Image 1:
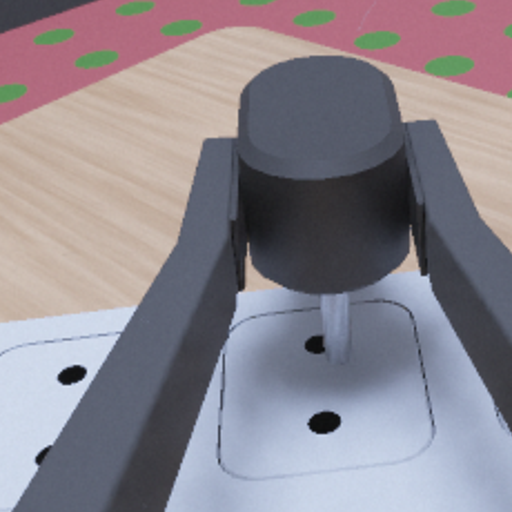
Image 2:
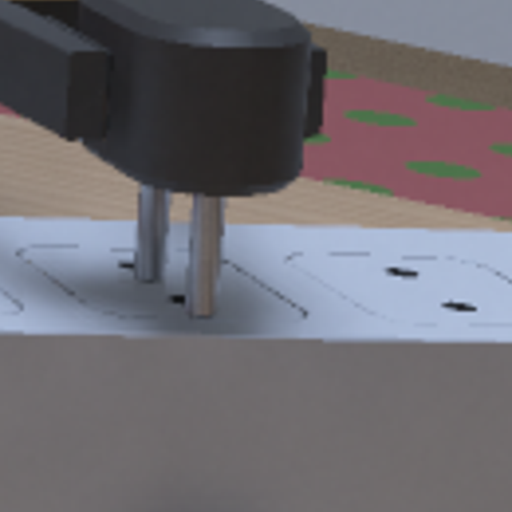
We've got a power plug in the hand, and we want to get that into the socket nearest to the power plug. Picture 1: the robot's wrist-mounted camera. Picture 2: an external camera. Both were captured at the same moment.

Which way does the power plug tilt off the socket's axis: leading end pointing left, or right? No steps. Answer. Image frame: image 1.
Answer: left

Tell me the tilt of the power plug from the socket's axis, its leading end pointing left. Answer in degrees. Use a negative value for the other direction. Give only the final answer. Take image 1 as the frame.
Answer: +3

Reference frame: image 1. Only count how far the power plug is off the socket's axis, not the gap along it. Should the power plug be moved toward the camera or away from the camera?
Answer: toward the camera
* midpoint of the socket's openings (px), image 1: (321, 381)
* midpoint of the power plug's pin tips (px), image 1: (336, 322)
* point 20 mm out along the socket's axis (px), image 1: (305, 273)
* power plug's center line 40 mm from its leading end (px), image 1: (317, 104)
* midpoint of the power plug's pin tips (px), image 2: (174, 297)
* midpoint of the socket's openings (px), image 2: (159, 283)
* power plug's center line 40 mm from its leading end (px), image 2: (194, 5)
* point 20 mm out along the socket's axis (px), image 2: (176, 141)
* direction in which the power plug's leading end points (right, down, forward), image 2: [-0.06, 0.98, 0.18]
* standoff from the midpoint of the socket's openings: 1.3 mm
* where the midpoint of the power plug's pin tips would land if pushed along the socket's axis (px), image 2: (173, 306)
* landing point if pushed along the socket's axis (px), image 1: (337, 329)
